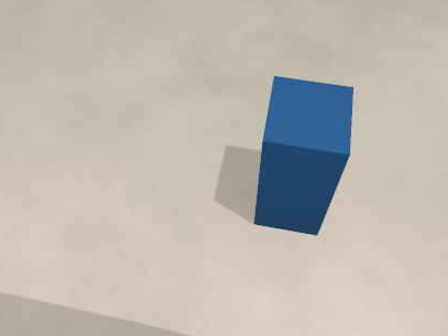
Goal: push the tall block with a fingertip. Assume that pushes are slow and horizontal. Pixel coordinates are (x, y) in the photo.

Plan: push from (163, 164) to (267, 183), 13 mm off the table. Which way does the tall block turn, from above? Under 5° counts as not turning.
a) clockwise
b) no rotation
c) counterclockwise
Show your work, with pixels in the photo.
In the photo, it goes mostly right.
The center of mass is at (297, 163). Projected to the push's height, it's at (292, 188).
The push's line passes through the center of mass.
Pushing right, through the center of mass, slides it with almost no turn.
Answer: b
